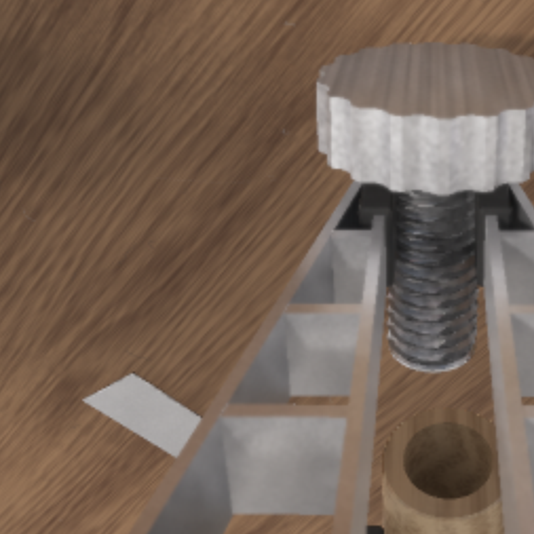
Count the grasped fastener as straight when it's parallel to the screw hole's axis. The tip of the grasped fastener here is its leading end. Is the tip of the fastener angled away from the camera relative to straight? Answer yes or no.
no
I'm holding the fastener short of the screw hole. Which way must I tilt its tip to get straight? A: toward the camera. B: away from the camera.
B
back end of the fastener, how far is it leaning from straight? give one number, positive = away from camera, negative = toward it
+6°
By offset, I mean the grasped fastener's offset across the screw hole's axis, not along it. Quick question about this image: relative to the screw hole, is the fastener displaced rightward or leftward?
It's displaced leftward.
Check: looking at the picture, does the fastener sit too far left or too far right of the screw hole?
Too far left
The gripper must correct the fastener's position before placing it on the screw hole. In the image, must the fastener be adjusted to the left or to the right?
To the right
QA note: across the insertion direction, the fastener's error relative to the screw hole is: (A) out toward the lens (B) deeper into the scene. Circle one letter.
B
